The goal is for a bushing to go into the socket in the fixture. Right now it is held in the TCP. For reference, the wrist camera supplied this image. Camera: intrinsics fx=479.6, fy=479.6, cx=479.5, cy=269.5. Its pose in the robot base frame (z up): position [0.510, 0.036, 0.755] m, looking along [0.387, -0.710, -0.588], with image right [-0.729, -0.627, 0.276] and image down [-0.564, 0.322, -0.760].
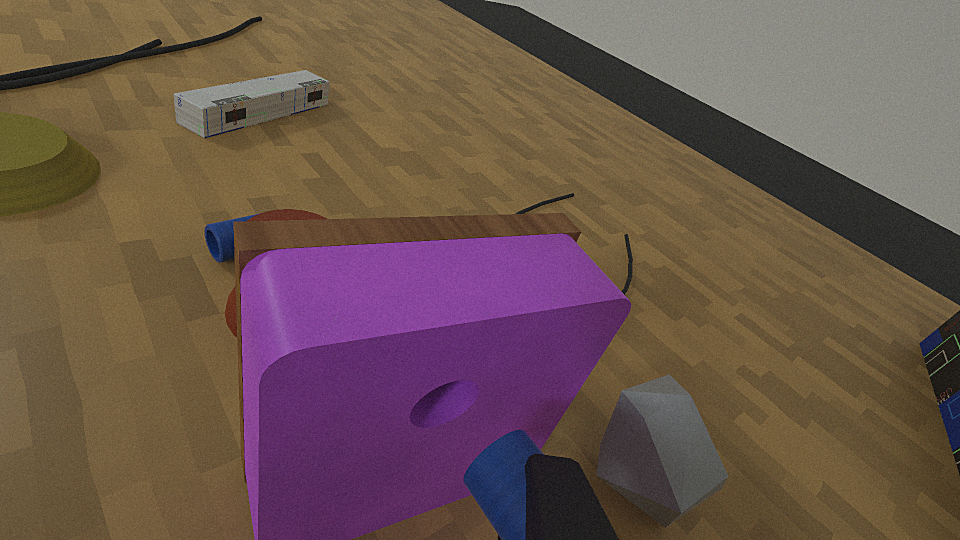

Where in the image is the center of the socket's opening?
(445, 404)
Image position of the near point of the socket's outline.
(436, 388)
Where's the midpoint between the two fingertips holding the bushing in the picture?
(535, 494)
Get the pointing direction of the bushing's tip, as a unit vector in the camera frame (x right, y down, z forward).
[-0.57, -0.58, 0.58]
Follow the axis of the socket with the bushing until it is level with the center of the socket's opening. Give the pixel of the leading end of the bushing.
(465, 398)
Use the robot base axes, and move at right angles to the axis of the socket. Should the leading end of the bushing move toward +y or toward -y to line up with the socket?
+y
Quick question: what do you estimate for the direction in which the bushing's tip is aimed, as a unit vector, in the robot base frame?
[0.97, -0.24, -0.06]
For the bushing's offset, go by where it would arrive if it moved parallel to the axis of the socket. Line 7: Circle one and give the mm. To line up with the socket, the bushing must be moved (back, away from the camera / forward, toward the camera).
Forward, toward the camera, 2.4 mm
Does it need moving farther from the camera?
No.
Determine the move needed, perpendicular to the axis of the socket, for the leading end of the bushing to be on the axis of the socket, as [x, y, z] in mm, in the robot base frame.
[2.2, 5.2, -0.4]
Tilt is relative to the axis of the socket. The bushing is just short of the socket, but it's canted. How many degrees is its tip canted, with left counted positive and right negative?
+9.3°
